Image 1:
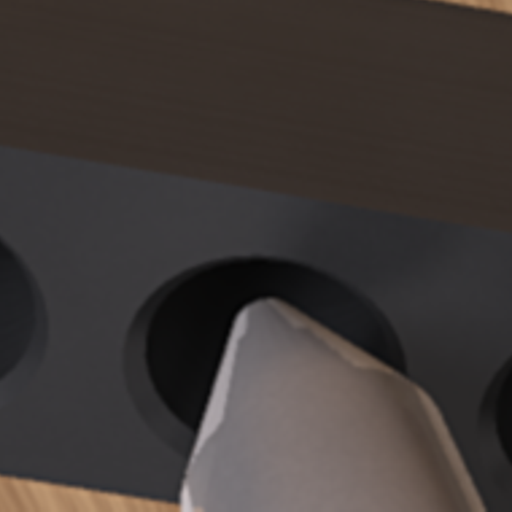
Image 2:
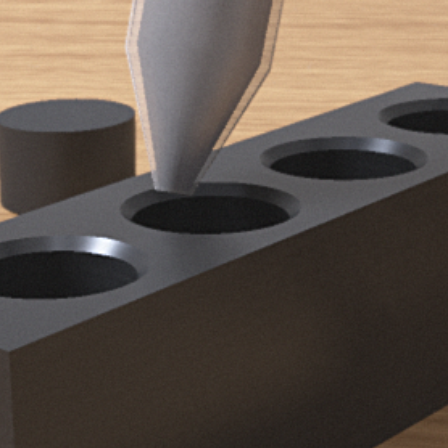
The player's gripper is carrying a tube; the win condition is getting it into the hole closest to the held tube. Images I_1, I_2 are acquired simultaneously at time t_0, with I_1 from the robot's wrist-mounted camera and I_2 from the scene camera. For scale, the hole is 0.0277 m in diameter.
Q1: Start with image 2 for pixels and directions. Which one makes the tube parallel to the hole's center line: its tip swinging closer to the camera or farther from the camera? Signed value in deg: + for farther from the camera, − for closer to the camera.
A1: 19
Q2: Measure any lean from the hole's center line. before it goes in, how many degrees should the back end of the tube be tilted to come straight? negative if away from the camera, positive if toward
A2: +19°
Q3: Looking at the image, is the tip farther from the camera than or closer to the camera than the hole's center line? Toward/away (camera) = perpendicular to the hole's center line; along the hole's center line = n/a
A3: farther
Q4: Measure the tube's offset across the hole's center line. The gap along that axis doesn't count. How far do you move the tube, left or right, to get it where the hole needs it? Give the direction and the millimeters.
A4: 6.5 mm right
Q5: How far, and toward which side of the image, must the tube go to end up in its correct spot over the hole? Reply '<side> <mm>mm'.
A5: right 6.5mm
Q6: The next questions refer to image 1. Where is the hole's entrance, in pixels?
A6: (264, 373)
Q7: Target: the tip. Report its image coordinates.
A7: (264, 324)
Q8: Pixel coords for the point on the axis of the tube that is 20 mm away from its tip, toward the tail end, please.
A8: (309, 455)
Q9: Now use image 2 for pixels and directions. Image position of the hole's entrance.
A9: (210, 206)
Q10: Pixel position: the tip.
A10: (173, 193)
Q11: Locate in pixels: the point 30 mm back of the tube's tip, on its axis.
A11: (205, 18)
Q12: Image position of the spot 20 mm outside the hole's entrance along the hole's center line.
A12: (211, 90)
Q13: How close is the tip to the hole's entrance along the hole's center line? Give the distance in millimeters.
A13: 1.3 mm
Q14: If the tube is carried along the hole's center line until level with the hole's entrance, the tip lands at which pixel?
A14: (173, 200)
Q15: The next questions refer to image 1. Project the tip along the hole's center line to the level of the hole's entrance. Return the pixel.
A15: (266, 316)
